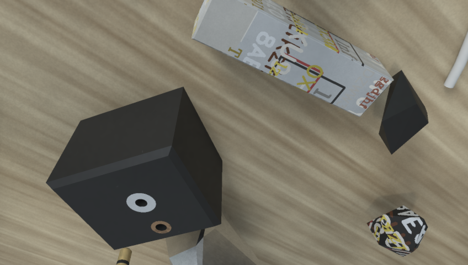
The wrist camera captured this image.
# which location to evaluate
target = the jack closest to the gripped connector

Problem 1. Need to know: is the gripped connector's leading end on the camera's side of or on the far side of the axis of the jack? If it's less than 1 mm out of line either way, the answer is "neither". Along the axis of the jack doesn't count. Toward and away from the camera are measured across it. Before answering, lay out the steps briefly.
Leading end at (126, 250), jack at (141, 202)
Gap along the axis ≈ 19.8 mm
Pushed straight in, it lands at (139, 198)
Its miss has a component of 3.9 px towards the camera
Scale that way ≈ 1.88 px/mm
Offset = 3.9 / 1.88 = 2.1 mm
So: Camera's side
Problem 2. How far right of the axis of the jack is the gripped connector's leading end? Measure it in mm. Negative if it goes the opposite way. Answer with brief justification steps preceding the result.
Leading end at (126, 250), jack at (141, 202)
Gap along the axis ≈ 19.8 mm
Pushed straight in, it lands at (139, 198)
Its miss has a component of 2.6 px left
Scale that way ≈ 2.97 px/mm
Offset = 2.6 / 2.97 = 0.9 mm
So: -0.9
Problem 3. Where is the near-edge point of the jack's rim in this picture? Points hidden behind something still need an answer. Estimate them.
(142, 199)
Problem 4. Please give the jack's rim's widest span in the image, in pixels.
12 px
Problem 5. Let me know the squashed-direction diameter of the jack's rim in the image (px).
8 px
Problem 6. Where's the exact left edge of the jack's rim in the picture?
(135, 201)
